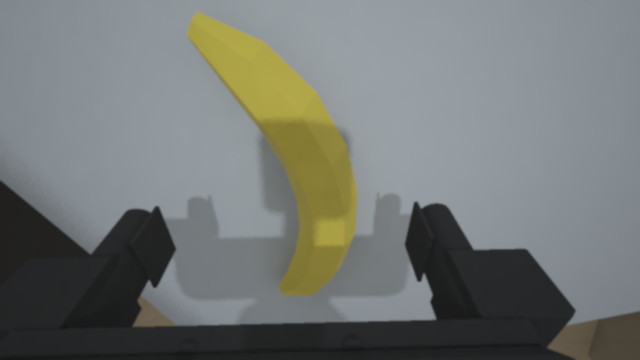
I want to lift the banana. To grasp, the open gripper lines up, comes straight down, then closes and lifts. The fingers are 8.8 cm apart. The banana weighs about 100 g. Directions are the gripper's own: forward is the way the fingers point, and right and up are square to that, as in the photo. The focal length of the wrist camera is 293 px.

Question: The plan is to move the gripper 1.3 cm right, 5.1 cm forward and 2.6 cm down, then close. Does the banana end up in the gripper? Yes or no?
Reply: Yes

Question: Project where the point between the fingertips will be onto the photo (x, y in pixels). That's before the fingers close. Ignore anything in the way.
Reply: (321, 196)

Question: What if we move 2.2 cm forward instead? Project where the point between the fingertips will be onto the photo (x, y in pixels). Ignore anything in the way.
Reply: (292, 190)

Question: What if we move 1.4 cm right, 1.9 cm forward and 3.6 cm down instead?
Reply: (325, 252)

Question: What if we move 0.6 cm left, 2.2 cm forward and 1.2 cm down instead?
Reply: (281, 212)

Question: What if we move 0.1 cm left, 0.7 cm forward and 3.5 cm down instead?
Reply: (293, 272)
